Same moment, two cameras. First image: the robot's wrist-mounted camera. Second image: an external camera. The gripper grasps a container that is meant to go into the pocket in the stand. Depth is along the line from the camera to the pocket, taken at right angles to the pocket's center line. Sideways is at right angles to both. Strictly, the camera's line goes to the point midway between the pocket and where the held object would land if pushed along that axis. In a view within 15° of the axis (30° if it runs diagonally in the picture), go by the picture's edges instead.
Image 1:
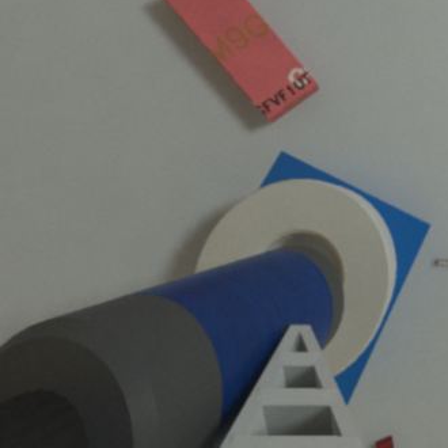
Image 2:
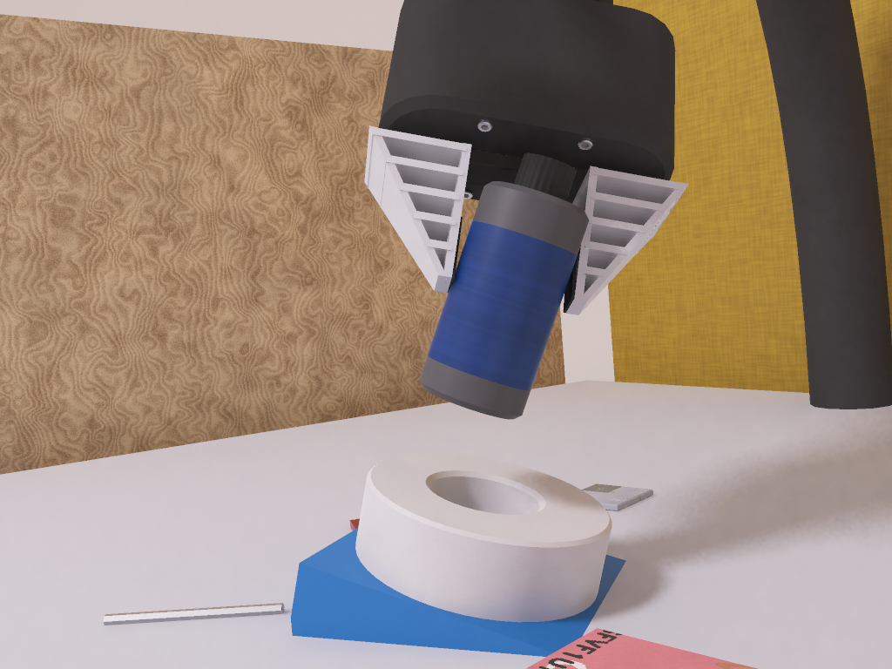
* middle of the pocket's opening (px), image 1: (294, 280)
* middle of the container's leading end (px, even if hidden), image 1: (295, 299)
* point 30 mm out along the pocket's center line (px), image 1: (262, 296)
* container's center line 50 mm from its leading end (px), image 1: (165, 379)
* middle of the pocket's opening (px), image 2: (485, 491)
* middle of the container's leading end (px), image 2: (468, 402)
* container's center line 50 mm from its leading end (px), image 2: (517, 259)
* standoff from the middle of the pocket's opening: 29.0 mm
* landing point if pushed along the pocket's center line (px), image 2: (453, 485)
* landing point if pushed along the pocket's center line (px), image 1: (320, 282)
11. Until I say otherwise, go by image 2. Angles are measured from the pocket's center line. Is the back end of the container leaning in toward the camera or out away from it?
away
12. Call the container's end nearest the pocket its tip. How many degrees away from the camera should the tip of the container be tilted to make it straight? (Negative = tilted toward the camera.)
5.7°
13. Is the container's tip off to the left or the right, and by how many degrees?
The left, 8.3°
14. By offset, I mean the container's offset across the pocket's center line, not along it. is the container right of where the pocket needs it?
no
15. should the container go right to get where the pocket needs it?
yes
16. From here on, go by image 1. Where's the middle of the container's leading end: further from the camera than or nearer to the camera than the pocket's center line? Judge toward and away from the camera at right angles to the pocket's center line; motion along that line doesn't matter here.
nearer
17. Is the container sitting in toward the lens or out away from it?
in
